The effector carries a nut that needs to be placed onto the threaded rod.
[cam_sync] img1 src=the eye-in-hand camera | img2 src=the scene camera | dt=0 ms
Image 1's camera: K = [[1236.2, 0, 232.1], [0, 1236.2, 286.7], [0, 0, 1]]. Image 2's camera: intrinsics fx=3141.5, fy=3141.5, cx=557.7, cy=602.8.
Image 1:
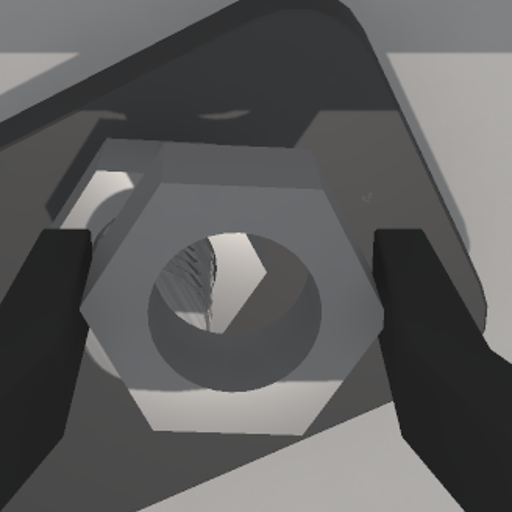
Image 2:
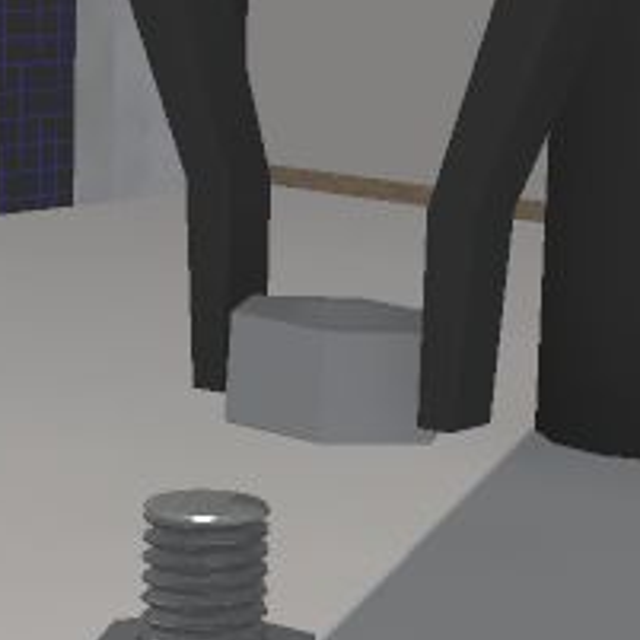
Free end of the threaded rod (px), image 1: (144, 328)
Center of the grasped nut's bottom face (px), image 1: (231, 262)
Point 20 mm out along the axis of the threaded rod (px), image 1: (131, 415)
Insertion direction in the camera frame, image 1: [0.00, -0.42, 0.91]
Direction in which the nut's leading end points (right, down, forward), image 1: [-0.03, -0.38, 0.92]
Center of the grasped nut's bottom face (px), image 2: (336, 422)
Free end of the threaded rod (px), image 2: (207, 502)
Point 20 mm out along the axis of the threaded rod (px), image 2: (211, 342)
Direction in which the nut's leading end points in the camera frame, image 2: [-0.10, 0.97, 0.24]
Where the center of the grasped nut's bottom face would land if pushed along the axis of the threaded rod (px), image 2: (333, 499)
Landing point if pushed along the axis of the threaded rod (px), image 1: (231, 228)
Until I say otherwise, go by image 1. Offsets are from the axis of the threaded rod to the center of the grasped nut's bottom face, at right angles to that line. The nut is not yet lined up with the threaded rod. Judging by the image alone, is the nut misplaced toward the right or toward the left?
Toward the right
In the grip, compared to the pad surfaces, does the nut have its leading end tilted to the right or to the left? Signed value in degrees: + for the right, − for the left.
-2
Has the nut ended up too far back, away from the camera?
No
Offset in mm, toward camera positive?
13.4 mm
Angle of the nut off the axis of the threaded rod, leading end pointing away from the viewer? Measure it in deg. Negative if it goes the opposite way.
2
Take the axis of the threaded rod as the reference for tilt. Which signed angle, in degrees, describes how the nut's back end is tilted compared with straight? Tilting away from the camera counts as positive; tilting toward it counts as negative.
-2°
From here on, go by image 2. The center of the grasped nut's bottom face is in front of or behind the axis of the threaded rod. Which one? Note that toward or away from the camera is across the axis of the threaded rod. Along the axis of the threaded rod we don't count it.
Behind
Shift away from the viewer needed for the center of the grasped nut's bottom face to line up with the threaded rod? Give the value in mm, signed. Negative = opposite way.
-4.1
